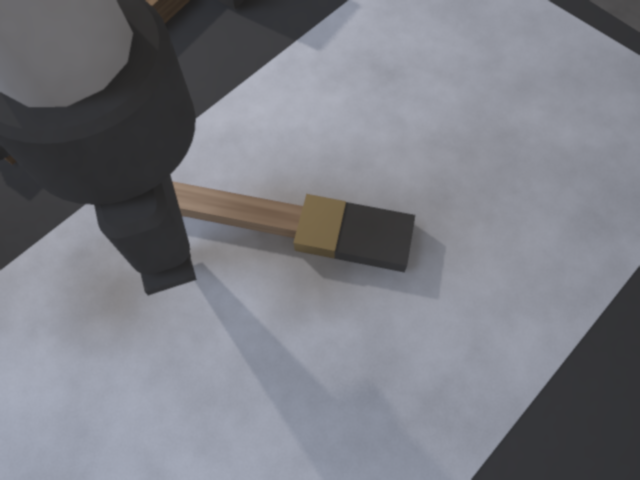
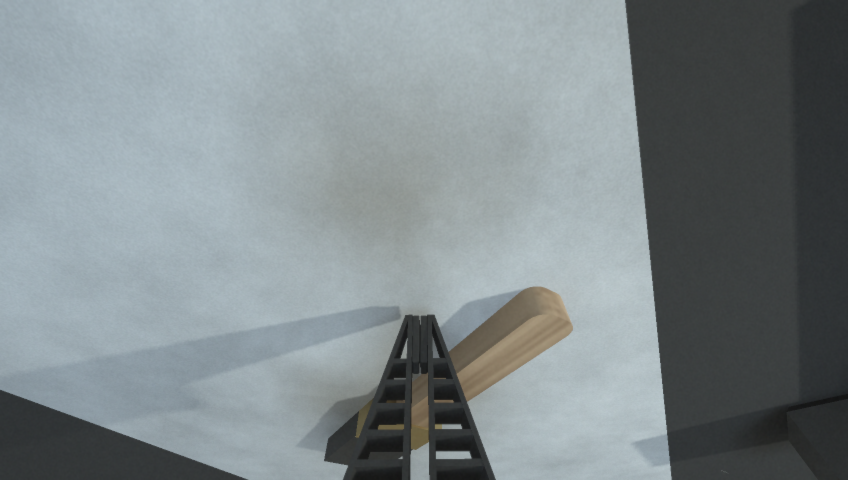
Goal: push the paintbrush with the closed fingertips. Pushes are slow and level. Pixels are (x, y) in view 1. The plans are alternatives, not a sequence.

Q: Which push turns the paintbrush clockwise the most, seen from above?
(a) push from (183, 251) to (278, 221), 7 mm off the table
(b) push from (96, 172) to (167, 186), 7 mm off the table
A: (a)
